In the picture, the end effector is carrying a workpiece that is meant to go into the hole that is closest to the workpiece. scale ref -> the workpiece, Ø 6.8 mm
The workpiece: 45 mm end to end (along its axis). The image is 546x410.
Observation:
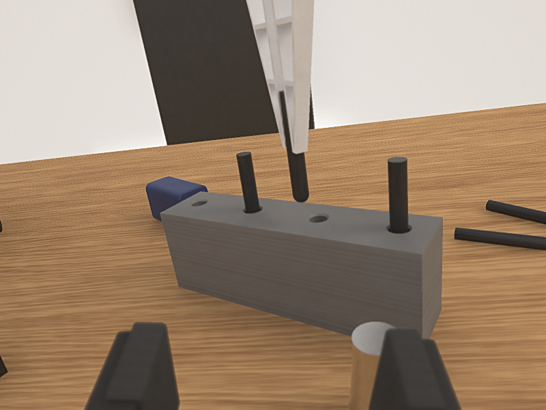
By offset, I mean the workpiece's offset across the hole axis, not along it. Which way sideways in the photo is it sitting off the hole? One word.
left

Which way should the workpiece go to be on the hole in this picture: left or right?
right

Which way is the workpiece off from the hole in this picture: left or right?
left

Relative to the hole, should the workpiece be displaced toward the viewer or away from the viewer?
Away from the viewer

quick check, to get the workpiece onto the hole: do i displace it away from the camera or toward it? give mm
away from the camera, 3.6 mm

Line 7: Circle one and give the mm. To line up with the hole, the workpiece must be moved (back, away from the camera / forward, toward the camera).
Back, away from the camera, 3.6 mm
